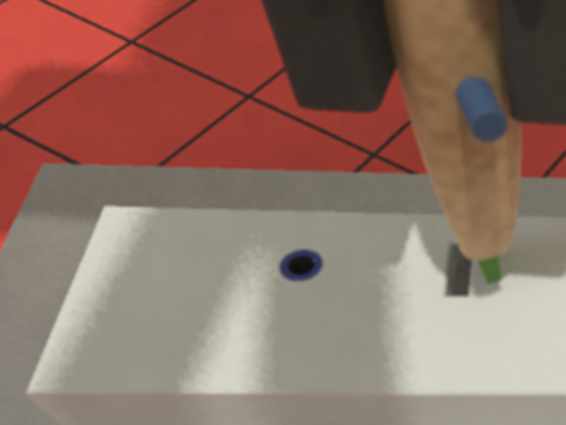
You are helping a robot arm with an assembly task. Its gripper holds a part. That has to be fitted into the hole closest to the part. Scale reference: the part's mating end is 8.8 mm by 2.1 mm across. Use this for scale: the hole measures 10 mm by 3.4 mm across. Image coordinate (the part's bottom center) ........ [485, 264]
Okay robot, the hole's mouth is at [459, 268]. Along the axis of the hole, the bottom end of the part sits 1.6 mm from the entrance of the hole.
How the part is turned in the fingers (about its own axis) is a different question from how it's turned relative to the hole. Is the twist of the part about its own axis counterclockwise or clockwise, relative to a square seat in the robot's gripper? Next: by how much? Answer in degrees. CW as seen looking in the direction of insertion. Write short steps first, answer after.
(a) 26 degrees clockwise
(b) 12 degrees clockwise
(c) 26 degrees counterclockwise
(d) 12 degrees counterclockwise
Across its bottom, its midline runs from [479, 265] to [492, 262]
Square in the fingers, that would run from [479, 263] to [492, 264]
So it's rolled about 26° counterclockwise
=> c
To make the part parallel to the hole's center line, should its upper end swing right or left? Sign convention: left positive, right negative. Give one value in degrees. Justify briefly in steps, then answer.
Bottom at [485, 264]
30 mm back along its center line: [458, 82]
If it were straight, that would be at [457, 91]
The difference has a component of 2.2 px right
At about 8.92 px/mm, that's 2.2 / 8.92 = 0.2 mm
Its upper end leans asin(0.2 / 30) = 0° that way
=> 0
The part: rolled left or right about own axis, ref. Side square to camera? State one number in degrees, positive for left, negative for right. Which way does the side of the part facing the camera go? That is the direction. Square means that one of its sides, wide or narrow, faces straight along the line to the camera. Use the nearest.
-10
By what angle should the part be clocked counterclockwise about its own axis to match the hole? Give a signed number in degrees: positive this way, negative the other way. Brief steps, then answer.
Across its bottom, its midline runs from [479, 265] to [492, 262]
Matched to the hole, that would run from [479, 263] to [492, 264]
So it's rolled about 21° counterclockwise
=> -21
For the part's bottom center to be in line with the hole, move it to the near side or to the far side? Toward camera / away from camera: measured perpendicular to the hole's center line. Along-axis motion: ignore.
Far side
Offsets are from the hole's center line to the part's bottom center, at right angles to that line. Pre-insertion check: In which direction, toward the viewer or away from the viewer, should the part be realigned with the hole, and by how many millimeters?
Away from the viewer, 1.3 mm
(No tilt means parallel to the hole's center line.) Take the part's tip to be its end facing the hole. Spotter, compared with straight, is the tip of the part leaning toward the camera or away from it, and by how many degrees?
Toward the camera, 3°
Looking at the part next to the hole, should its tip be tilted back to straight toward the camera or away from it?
Its tip should be tilted back away from the camera.
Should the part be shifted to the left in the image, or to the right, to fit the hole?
It should be shifted to the left.
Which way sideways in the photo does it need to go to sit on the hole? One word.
left
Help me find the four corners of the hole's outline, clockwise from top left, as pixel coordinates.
[450, 241], [473, 242], [468, 295], [444, 295]
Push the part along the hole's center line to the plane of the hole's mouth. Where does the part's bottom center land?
[487, 271]
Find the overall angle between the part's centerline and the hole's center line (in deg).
3
